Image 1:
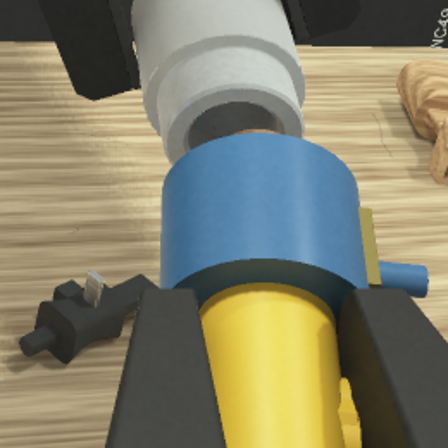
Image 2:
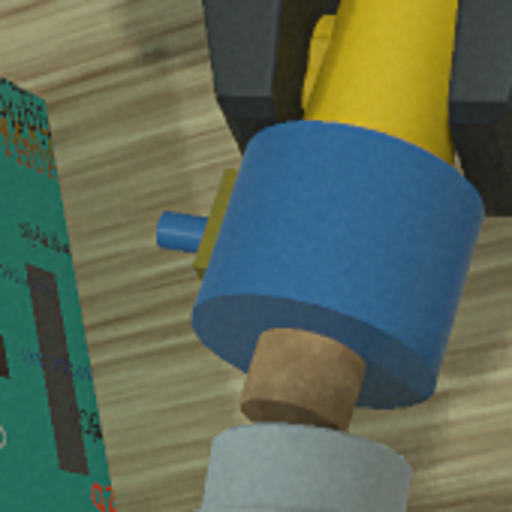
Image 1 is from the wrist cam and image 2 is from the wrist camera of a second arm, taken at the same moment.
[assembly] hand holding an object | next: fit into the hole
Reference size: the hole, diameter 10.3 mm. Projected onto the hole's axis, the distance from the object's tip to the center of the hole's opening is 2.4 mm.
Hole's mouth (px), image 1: (234, 139)
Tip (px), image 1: (256, 155)
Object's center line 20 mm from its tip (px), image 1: (264, 308)
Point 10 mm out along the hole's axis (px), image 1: (249, 204)
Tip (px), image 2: (291, 422)
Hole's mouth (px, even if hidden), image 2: (312, 452)
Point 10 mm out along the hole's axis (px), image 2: (329, 334)
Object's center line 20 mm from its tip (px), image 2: (358, 205)
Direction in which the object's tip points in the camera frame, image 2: [-0.28, 0.91, -0.31]
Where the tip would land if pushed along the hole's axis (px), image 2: (287, 451)
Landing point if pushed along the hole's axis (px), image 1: (252, 140)
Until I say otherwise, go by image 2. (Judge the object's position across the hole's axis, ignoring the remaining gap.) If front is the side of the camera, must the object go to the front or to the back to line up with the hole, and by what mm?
To the front, 0.7 mm.
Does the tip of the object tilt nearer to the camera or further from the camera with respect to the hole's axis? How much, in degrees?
Nearer, 3 deg
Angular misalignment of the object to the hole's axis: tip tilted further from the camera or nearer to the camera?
Nearer
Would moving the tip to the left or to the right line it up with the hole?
Right
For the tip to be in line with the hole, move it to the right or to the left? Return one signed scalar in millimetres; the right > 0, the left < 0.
2.0
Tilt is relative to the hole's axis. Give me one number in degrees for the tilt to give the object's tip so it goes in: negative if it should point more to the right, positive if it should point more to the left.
-8°
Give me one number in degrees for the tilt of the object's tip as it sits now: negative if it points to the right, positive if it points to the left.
+8°
